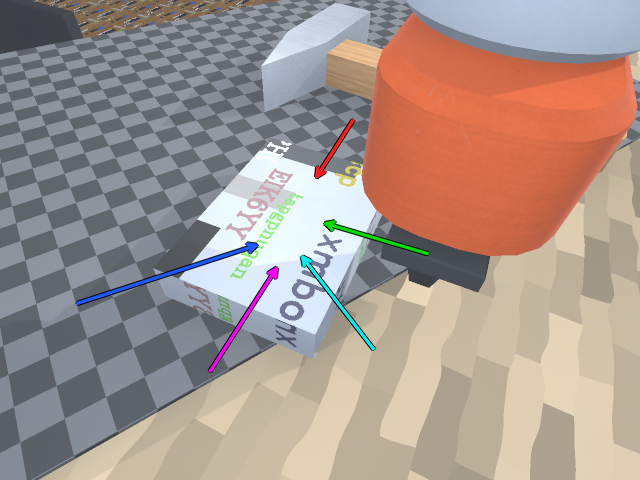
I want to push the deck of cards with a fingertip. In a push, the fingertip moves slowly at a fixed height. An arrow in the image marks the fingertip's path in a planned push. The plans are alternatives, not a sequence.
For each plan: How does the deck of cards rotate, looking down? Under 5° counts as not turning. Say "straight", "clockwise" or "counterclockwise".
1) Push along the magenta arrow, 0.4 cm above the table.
straight
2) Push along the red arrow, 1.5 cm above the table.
straight
